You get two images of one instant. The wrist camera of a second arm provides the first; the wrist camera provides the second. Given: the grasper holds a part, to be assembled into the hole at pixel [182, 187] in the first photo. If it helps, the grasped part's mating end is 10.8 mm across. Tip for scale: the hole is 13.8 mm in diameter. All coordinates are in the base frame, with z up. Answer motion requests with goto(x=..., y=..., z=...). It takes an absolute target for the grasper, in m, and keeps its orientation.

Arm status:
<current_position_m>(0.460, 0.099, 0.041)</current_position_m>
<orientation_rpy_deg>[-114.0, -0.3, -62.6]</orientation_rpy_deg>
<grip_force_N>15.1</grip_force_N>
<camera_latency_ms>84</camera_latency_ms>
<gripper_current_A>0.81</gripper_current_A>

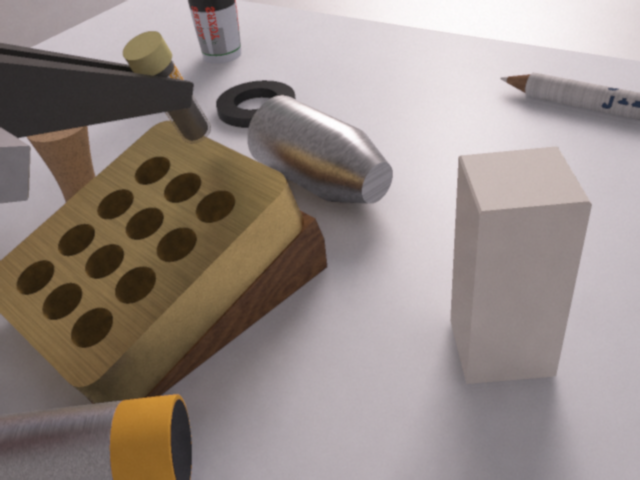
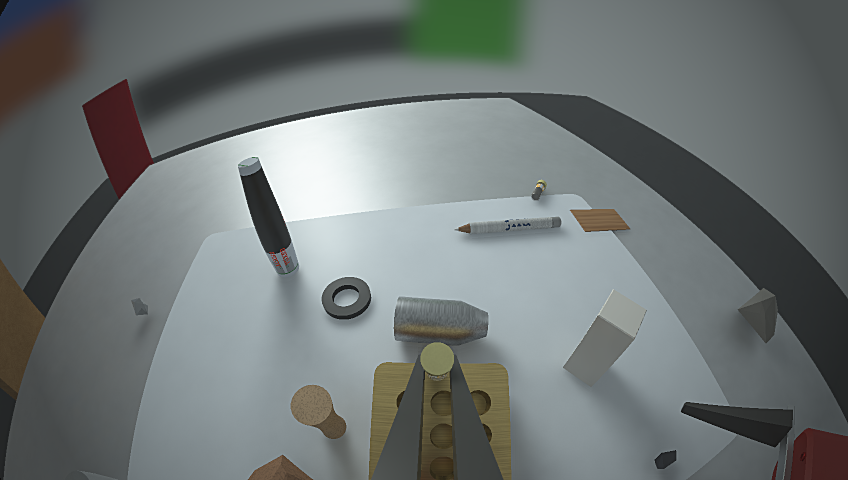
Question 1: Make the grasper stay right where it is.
goto(x=0.460, y=0.099, z=0.041)

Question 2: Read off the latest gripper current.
0.81 A
